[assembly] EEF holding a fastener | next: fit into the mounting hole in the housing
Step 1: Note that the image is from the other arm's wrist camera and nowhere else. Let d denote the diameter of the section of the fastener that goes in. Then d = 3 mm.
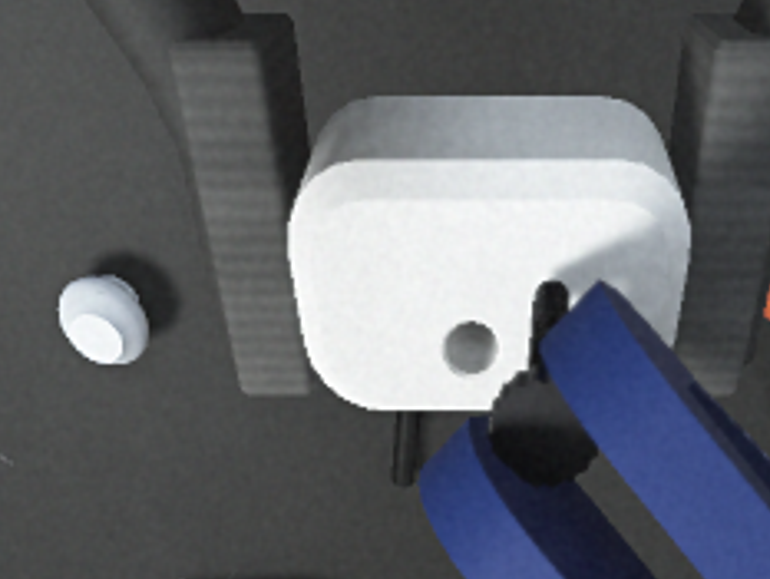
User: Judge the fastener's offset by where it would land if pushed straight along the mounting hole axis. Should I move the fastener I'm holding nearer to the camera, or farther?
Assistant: I should move it farther.
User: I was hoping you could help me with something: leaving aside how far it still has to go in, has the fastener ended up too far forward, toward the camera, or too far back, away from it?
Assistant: forward
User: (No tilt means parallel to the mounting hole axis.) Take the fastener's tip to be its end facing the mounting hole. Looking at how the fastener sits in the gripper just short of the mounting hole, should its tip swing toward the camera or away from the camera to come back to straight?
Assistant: Its tip should swing 4° toward the camera.
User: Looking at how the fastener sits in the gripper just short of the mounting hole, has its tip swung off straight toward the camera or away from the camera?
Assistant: Its tip has swung 4° away from the camera.
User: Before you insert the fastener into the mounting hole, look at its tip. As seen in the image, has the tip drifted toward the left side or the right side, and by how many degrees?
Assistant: The right side, 4 degrees
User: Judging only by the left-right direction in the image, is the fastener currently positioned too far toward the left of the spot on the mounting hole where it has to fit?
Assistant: No
